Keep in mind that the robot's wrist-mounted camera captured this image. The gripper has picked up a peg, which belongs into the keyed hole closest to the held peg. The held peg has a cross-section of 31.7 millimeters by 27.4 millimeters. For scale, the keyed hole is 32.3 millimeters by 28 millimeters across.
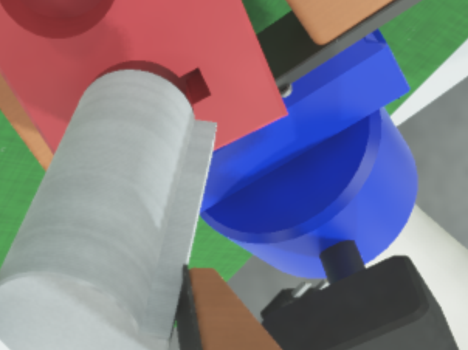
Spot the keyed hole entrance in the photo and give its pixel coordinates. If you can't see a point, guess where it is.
[135, 117]
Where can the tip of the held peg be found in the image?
[135, 123]
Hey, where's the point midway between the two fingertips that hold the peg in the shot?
[86, 290]
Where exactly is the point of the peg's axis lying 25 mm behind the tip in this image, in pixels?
[111, 192]
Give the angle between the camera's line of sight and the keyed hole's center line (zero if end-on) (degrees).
22.6
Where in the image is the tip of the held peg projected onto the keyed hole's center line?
[137, 136]
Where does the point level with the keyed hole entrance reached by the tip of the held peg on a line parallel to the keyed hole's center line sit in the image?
[134, 104]
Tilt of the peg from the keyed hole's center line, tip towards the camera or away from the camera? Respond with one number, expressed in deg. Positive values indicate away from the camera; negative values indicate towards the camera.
-9.5
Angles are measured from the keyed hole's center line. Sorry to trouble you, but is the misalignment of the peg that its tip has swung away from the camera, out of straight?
No
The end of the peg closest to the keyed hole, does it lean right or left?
It leans right.
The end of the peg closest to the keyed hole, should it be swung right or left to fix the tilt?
It should be swung left.
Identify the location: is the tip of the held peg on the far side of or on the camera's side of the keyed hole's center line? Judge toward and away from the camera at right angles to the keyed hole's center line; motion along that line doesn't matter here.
Camera's side
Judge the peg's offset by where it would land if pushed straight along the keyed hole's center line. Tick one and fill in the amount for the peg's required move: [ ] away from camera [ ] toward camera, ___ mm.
Away from camera, 3.3 mm
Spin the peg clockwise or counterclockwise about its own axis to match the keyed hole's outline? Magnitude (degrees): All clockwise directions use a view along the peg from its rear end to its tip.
31.0° counterclockwise
